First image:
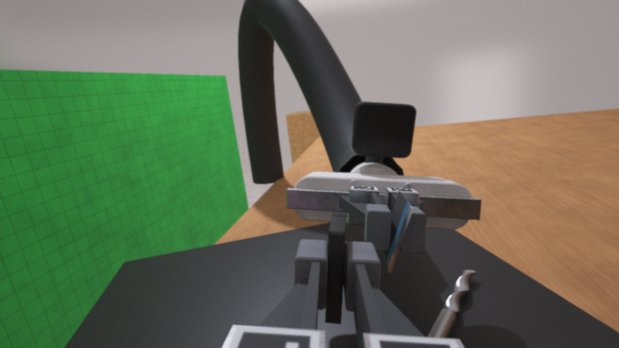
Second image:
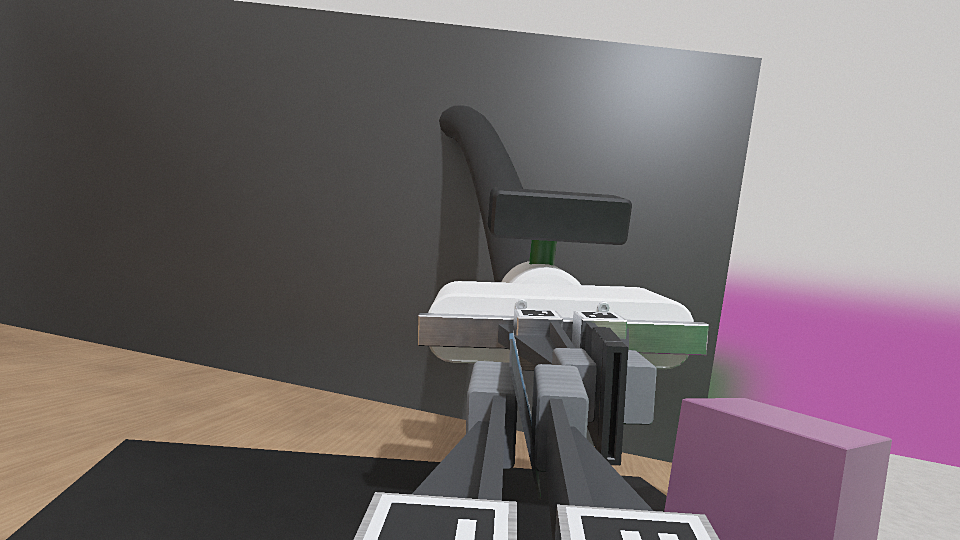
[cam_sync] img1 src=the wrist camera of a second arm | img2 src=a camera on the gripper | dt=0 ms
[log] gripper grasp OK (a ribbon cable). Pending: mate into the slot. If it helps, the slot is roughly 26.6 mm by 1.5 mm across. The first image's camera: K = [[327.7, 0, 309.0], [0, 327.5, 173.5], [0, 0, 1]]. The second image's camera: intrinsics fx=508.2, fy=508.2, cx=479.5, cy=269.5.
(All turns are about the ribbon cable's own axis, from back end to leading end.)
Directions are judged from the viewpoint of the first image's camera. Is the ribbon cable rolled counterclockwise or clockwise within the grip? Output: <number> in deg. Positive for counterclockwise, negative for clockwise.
-14.5
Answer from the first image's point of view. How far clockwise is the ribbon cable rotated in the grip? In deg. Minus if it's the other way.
14.5
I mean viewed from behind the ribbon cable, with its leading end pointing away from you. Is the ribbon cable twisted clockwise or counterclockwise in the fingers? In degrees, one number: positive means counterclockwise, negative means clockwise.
14.5
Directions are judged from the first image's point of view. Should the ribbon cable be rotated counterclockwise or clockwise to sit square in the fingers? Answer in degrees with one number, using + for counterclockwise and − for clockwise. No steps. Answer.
14.5
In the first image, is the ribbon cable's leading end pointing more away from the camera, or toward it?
toward
